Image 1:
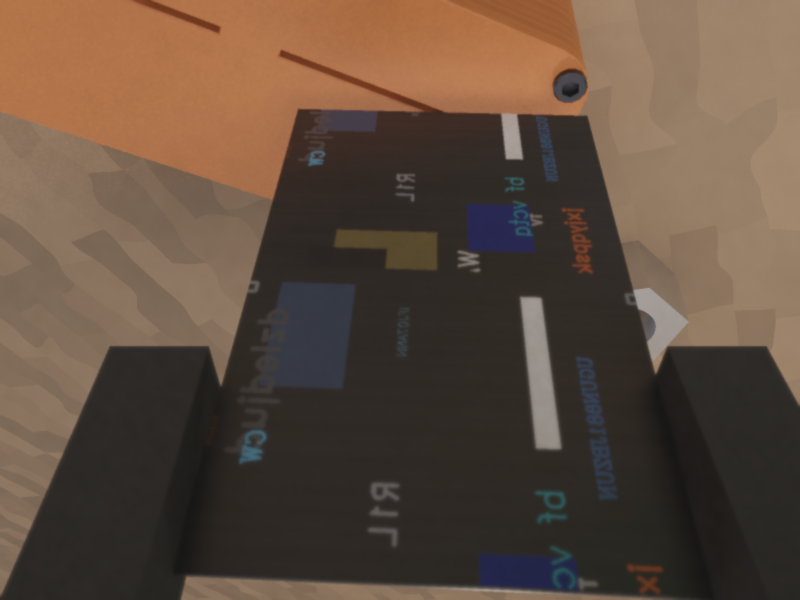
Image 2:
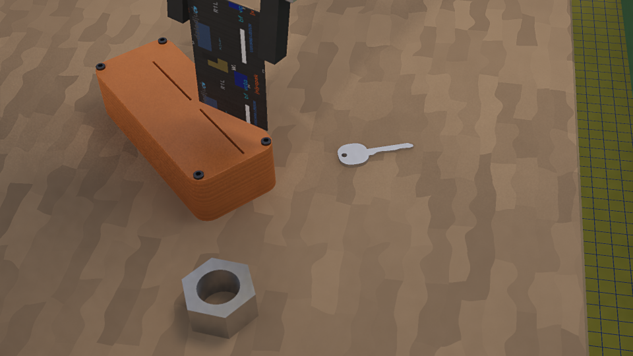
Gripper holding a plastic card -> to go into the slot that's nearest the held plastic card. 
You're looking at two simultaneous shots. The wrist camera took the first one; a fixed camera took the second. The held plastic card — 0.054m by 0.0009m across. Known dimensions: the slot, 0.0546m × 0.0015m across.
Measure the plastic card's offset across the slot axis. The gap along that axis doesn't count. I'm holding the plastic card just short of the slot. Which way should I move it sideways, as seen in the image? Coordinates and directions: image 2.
Left.
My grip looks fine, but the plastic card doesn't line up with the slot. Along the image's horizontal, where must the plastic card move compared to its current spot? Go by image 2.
To the left of it.
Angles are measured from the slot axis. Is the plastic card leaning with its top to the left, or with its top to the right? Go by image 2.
Top to the right
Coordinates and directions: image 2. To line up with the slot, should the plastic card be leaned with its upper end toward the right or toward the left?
Its upper end should be leaned toward the left.
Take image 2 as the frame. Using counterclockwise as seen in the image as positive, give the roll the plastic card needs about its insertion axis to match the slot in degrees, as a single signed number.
-21.2
